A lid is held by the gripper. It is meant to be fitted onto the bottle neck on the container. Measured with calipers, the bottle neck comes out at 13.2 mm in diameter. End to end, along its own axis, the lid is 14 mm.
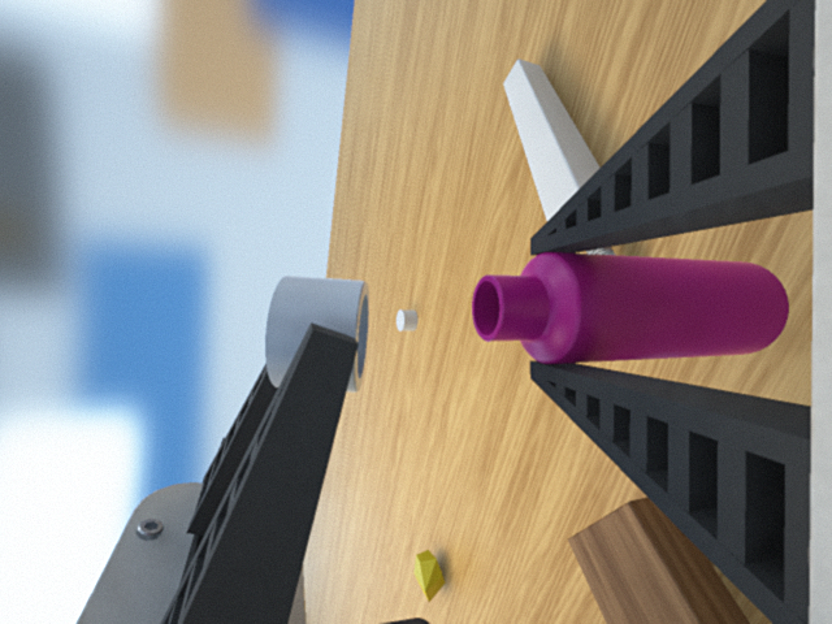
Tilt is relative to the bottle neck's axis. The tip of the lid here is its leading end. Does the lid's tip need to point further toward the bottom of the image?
No
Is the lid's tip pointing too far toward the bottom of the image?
Yes
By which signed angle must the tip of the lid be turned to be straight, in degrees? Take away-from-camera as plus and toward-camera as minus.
+17°
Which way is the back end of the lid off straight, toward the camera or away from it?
Away from the camera, by 17°.
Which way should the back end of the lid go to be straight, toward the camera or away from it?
Toward the camera, by 17°.
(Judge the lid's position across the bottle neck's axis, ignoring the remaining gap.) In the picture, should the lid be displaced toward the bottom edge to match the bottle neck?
No
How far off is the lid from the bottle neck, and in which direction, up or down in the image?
5.0 mm down
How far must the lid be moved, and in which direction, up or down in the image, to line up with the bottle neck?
5.0 mm up
